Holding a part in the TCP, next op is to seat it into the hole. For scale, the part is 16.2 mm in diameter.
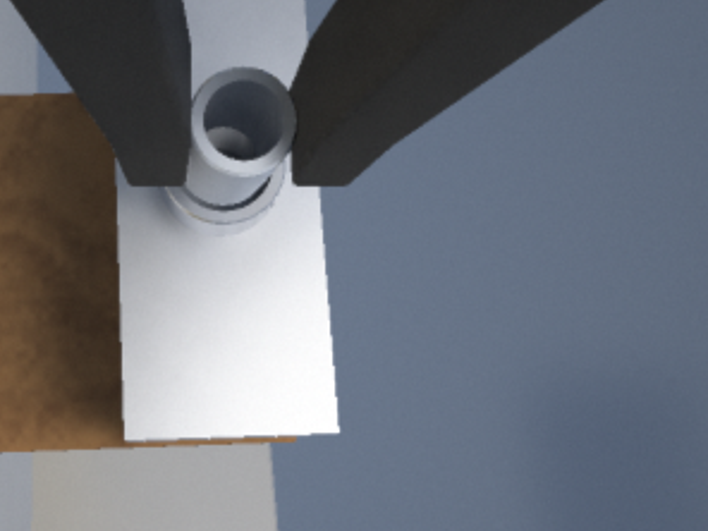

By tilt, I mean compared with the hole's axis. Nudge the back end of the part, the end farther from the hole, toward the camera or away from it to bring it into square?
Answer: Away from it

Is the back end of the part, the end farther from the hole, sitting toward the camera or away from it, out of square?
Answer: Toward the camera

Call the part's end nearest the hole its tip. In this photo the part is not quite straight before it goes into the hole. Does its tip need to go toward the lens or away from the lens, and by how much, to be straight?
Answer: Toward the lens, 8°

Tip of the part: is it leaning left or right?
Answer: Left.
